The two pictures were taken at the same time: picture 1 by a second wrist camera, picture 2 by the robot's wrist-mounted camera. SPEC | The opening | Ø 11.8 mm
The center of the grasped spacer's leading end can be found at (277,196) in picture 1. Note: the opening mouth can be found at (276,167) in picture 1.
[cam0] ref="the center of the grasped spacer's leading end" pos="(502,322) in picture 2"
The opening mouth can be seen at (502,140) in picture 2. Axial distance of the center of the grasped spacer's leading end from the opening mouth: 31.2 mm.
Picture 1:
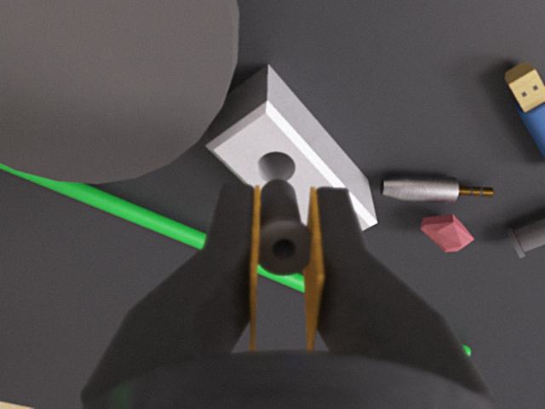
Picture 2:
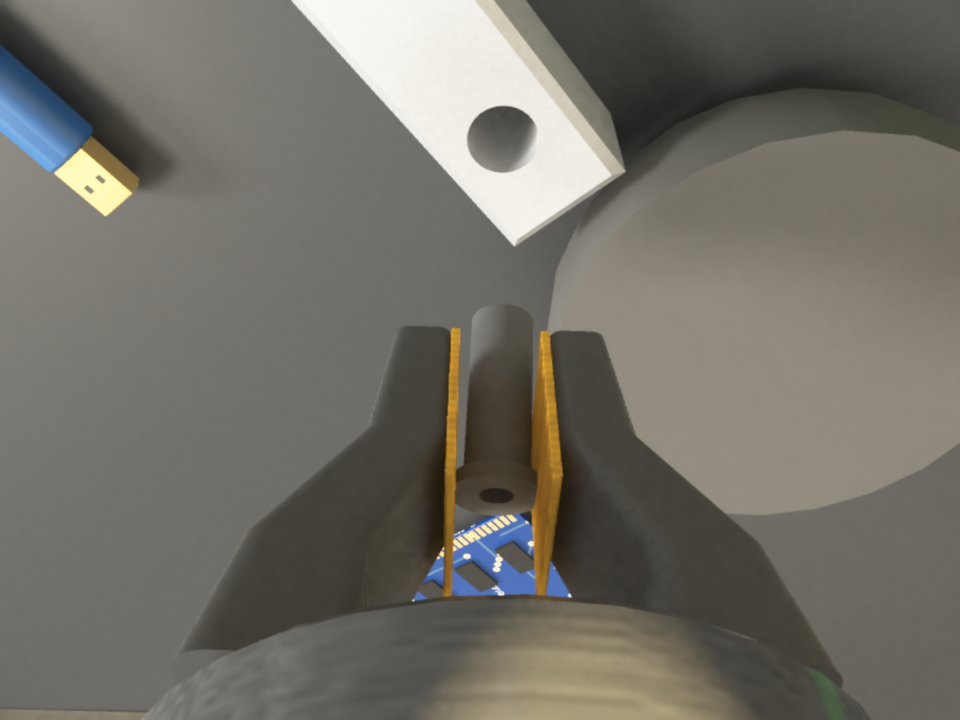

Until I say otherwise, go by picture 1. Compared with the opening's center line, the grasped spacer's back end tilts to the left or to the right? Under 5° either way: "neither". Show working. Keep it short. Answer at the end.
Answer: Tip at (277,196)
20 mm back along its center line: (282,232)
If it were straight, that would be at (277,255)
The difference has a component of 4.1 px to the right
At about 4.81 px/mm, that's 4.1 / 4.81 = 0.9 mm
Its back end leans asin(0.9 / 20) = 3° that way, so its tip points to the left
=> neither

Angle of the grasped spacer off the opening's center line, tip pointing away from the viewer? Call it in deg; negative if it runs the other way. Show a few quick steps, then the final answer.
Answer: If it were straight, the grasped spacer would be seen about 38° from end-on
It's seen about 22° from end-on
Its back end leans 38 - 22 = 16° toward the viewer, so its tip points away from the viewer
=> 16

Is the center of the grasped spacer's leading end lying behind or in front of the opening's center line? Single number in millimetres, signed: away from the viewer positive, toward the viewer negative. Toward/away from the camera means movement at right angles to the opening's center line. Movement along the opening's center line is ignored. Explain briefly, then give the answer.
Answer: Picture 1: tip at (277,196), opening at (276,167)
Picture 2: tip at (502,322), opening at (502,140)
Let g be the gap along the axis, d the offset away from picture 1's camera, and s the offset to the right in picture 1
s ≈ 0.4 mm
In picture 1 it looks 6.8 mm out along the axis: 0.58 g + 0.82 d = 6.8
In picture 2 it looks 25.6 mm out along the axis: 0.43 g - 0.9 d - 0.04 s = 25.6
Solving: g = 31.0 mm, d = -13.6 mm
=> -13.6
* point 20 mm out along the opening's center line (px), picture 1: (276,210)
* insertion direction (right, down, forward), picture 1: [0.00, -0.63, 0.78]
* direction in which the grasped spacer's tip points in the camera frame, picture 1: [-0.04, -0.38, 0.92]
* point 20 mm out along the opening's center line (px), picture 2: (505,200)
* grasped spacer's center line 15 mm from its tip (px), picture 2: (499,411)
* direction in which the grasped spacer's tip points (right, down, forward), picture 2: [0.04, -0.82, 0.56]
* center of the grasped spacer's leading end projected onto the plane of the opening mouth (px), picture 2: (499,214)
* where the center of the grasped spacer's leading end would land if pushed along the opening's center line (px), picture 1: (277,128)
